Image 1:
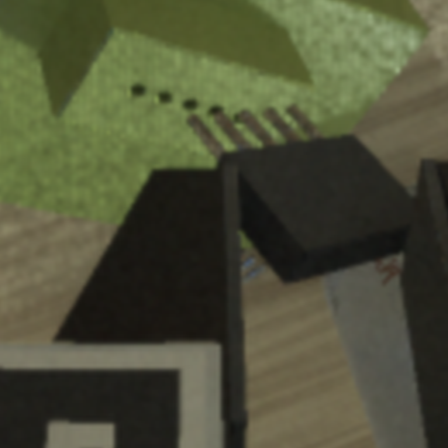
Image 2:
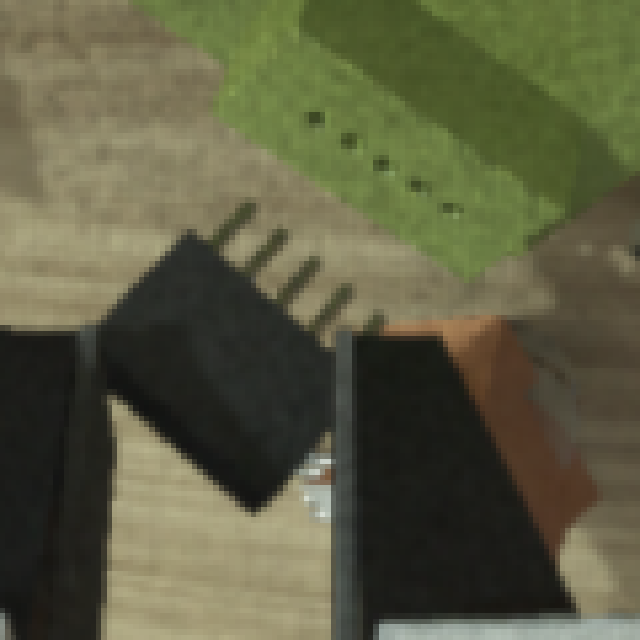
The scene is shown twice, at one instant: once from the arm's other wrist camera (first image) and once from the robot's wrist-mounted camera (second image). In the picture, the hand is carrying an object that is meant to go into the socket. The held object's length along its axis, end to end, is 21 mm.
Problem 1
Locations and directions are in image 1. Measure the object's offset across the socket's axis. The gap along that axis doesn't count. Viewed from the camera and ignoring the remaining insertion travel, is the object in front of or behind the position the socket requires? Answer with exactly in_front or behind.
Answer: in_front
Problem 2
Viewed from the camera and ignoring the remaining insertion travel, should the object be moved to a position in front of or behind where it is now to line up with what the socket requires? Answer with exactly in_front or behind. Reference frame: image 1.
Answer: behind
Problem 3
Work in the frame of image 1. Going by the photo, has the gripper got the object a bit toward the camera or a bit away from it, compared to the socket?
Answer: A bit toward the camera, 3.7 mm.
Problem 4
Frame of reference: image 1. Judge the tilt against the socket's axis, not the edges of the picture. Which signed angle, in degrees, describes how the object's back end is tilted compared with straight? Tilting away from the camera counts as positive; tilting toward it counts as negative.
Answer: +8°
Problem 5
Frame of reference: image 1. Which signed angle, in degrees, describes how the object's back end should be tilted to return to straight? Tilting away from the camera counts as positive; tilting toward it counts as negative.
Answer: -8°
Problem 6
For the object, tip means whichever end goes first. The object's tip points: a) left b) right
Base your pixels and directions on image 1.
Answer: a
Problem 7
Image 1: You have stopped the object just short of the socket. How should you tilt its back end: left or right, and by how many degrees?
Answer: Left, 15°
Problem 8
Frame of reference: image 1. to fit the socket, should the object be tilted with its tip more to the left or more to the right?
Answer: right
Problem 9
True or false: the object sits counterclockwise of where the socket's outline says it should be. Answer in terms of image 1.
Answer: True.
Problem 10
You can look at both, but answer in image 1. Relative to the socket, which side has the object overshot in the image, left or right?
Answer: Right
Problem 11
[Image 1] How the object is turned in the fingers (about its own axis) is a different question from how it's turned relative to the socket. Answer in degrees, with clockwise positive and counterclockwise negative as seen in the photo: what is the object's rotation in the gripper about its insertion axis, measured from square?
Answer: +27°
